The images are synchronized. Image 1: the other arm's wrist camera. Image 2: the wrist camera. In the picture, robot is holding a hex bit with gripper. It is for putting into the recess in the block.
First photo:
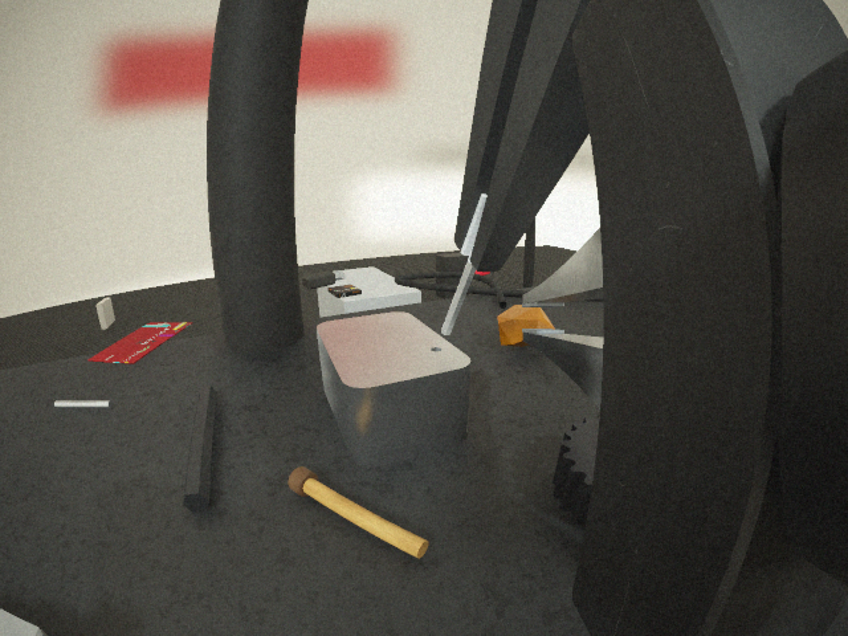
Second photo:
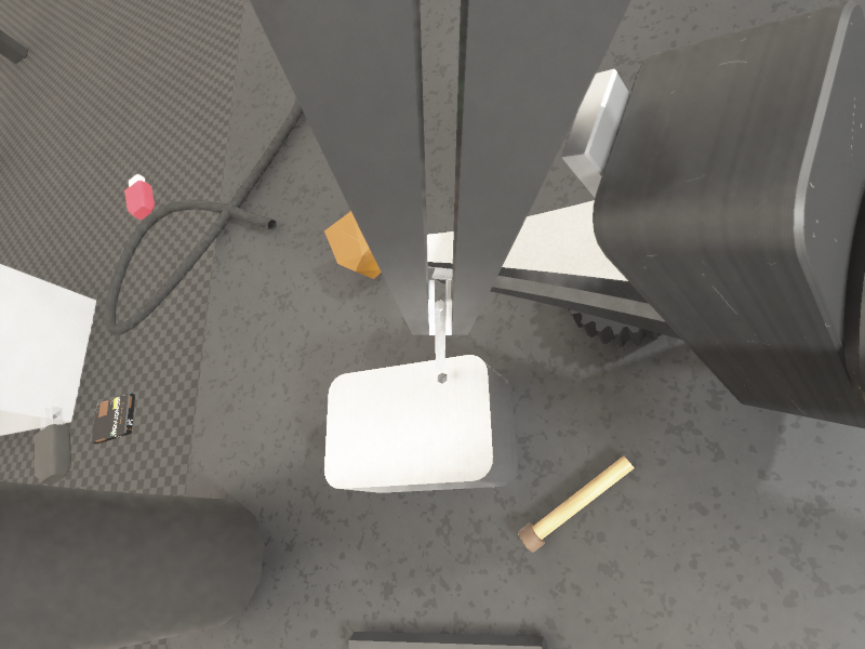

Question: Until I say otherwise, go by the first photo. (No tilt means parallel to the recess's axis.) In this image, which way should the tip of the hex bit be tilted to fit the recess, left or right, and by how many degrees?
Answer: Right, 17 degrees
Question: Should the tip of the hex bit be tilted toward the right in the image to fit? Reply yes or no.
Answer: yes
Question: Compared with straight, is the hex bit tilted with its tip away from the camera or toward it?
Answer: It's tilted with its tip away from the camera.
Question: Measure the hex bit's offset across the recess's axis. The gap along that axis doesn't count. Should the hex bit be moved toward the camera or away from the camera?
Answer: away from the camera
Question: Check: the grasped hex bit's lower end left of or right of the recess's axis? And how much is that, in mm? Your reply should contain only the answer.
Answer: Right, 3.5 mm
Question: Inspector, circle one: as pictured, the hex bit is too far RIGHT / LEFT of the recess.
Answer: Right
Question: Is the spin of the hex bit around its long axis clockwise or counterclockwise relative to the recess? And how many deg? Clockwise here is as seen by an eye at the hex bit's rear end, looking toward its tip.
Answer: Can't tell exactly from this view: somewhere between 6° clockwise and 22° counterclockwise. I'd look again from closer, or from another side.
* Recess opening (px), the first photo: (436, 349)
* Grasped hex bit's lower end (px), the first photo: (445, 332)
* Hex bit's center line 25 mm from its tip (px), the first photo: (466, 278)
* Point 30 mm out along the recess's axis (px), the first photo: (435, 273)
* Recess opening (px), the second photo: (442, 378)
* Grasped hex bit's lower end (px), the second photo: (440, 365)
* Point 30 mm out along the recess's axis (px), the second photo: (408, 357)
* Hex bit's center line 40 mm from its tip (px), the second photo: (440, 315)
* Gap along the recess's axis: 7.4 mm
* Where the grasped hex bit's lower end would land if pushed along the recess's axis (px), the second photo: (447, 370)
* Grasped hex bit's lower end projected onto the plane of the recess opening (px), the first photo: (445, 350)
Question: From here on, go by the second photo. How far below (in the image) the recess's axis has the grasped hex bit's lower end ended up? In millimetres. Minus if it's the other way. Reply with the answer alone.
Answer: -2.8
